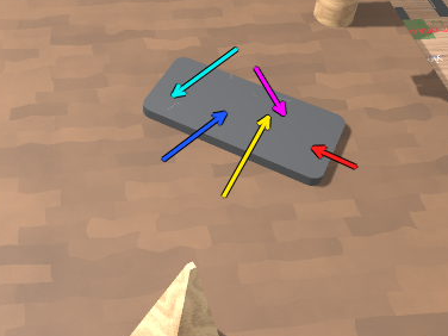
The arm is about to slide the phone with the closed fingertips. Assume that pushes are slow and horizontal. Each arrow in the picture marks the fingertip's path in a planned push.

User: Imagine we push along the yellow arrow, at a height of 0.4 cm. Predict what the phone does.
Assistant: It slides, and turns counterclockwise by about 40° (seen from above).
